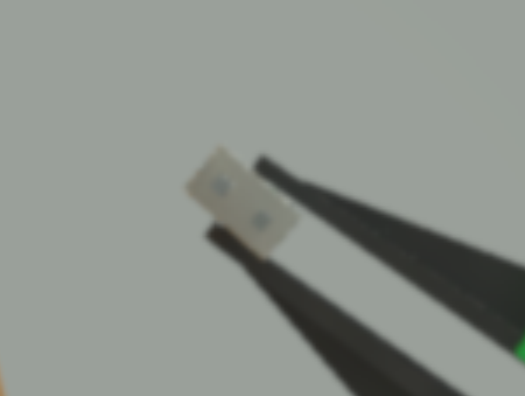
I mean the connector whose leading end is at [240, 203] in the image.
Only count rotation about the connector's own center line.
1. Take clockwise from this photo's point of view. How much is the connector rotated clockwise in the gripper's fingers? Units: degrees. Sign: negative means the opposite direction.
+6
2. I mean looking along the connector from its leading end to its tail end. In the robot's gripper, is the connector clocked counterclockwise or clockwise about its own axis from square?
Clockwise
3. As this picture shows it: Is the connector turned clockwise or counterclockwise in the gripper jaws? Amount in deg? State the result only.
6° clockwise
